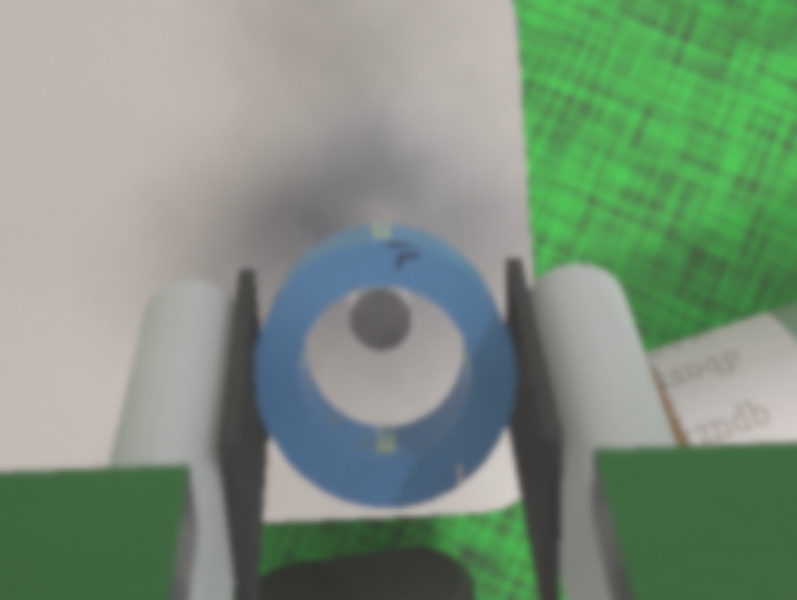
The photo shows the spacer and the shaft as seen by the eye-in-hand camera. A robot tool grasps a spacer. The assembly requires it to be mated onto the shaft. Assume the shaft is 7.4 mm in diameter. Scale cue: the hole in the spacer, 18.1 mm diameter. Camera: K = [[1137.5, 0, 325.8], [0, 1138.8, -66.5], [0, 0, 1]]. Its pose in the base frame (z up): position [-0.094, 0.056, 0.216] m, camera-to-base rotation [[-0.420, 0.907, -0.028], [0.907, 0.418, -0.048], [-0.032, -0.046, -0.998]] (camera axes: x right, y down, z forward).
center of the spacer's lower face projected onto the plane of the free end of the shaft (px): (383, 333)
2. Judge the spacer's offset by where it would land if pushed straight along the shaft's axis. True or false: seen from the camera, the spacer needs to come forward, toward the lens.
True
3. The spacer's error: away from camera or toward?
Away from the camera.
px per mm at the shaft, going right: 8.4
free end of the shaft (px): (380, 319)
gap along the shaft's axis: 4.4 mm
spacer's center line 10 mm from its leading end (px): (384, 371)
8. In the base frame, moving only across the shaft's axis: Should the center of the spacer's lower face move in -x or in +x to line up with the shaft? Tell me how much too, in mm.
1.3 mm -x
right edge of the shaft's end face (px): (411, 318)
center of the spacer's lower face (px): (384, 345)
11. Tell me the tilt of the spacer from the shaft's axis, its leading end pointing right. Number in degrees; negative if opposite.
1
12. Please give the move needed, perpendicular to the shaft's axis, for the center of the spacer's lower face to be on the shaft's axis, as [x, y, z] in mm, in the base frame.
[-1.3, -1.0, 0.0]
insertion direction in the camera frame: [0.03, 0.05, 1.00]
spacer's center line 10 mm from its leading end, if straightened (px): (386, 374)
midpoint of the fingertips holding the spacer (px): (383, 342)
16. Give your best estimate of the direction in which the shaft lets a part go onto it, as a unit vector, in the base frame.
[0.00, 0.00, -1.00]
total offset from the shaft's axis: 1.7 mm
